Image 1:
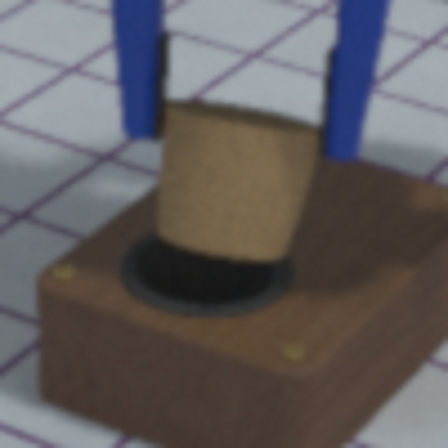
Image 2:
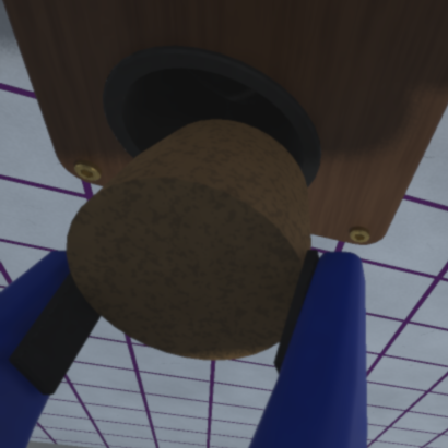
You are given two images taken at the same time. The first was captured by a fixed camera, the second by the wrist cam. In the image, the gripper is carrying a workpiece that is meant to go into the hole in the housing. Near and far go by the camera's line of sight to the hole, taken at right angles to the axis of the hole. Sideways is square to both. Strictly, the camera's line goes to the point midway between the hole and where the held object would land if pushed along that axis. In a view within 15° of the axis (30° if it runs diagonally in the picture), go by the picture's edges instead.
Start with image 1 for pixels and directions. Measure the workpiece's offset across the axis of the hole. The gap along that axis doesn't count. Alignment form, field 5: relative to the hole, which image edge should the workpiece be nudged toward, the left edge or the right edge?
Left edge

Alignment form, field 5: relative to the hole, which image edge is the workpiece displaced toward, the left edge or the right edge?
Right edge

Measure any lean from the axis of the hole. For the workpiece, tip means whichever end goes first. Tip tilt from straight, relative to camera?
20° toward the camera.

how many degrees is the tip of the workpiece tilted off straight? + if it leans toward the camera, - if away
+20°

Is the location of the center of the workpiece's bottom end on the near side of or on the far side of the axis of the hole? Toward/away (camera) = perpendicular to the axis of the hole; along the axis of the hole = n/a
near side

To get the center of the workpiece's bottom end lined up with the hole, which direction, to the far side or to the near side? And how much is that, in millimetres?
4 mm to the far side

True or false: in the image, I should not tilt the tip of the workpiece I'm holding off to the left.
True

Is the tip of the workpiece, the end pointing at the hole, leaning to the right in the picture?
No
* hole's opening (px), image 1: [206, 266]
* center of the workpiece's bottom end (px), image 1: [222, 242]
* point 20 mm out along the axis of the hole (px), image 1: [209, 177]
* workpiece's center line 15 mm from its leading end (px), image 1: [235, 166]
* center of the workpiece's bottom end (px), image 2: [234, 191]
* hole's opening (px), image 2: [216, 142]
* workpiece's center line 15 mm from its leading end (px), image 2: [211, 240]
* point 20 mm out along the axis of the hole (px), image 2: [188, 237]
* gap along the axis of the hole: 8 mm
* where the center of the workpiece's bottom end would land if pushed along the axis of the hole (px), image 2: [243, 157]
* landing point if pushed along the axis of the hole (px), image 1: [220, 277]

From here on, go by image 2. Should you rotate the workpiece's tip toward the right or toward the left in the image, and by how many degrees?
Toward the left, 6°

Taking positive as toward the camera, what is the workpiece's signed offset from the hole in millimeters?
-1 mm

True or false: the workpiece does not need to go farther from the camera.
True
